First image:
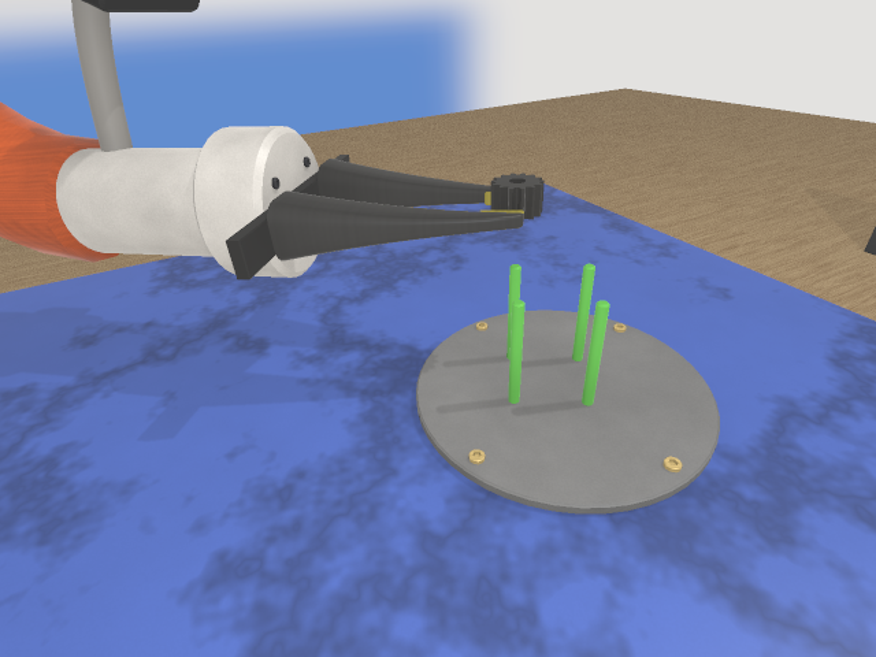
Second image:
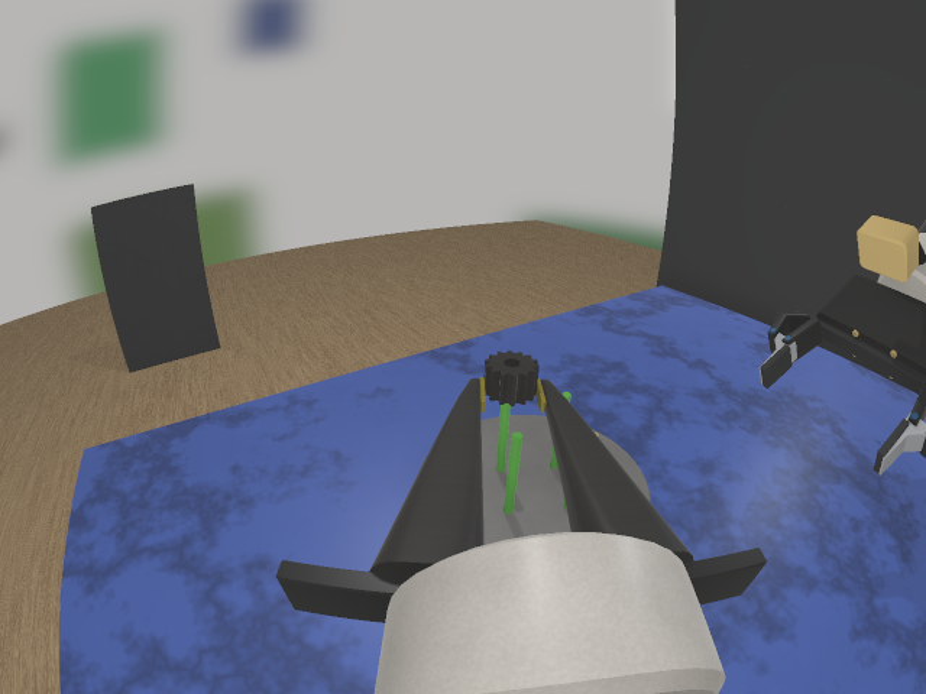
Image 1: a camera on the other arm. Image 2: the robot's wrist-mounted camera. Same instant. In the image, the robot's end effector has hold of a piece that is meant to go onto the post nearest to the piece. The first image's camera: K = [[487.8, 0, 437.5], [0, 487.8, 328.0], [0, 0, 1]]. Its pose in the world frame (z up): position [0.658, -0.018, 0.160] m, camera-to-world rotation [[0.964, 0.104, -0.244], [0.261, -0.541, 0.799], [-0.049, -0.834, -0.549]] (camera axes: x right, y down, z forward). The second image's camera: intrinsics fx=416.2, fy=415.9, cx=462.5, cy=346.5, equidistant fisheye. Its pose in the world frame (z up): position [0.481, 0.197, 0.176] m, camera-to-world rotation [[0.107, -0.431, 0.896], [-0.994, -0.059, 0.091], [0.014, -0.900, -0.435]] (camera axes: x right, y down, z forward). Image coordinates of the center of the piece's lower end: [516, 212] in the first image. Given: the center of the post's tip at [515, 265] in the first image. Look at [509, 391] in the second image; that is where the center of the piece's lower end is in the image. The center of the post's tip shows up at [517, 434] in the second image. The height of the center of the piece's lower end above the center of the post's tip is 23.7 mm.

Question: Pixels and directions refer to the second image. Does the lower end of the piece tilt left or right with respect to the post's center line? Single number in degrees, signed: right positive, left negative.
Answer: 0
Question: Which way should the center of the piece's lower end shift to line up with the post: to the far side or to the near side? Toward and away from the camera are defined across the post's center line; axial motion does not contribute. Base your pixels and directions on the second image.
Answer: Far side
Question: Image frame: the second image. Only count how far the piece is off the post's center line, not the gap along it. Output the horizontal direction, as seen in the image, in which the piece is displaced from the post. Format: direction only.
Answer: left
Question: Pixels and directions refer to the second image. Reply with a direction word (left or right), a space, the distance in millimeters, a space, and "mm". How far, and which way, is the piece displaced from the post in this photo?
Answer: left 5.0 mm
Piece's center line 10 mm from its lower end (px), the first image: [517, 189]
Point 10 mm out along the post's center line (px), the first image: [516, 245]
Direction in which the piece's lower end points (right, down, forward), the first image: [0.05, 0.83, 0.55]
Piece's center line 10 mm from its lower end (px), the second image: [511, 371]
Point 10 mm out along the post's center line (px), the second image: [519, 416]
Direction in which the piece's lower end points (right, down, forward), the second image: [-0.01, 0.90, 0.43]
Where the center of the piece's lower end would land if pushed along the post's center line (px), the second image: [506, 435]
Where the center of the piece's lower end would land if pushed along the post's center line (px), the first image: [514, 260]
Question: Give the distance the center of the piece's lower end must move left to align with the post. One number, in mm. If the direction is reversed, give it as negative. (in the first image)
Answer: -0.7
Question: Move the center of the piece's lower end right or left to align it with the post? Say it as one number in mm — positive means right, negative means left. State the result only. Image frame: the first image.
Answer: 0.7
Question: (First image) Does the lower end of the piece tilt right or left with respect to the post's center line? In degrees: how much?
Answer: 0°
